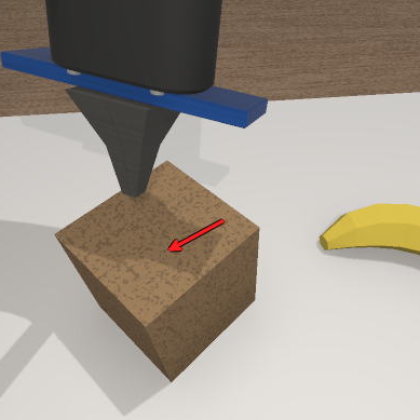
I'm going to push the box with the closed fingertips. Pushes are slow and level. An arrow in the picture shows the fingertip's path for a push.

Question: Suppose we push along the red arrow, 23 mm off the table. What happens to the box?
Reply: It slides, and turns counterclockwise by about 20° (seen from above).
